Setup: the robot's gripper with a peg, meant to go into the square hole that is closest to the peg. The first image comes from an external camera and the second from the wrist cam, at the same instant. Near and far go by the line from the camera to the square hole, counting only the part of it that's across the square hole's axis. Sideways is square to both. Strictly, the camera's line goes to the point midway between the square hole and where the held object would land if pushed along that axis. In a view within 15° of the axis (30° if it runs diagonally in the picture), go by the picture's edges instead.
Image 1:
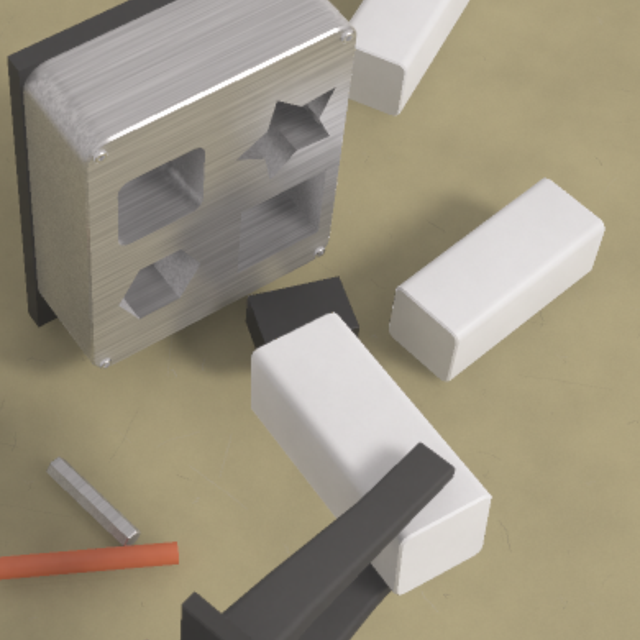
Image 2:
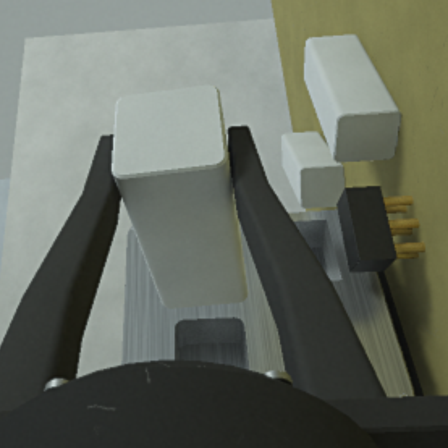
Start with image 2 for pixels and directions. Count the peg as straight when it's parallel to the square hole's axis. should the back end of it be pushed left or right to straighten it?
right
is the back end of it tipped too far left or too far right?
left
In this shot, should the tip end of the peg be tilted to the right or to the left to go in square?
It should be tilted to the left.
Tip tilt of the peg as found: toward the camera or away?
As found, the tip is tilted 2° away from the camera.
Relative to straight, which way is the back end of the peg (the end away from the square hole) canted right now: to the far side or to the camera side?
Camera side
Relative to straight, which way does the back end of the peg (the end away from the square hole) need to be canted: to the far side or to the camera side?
Far side
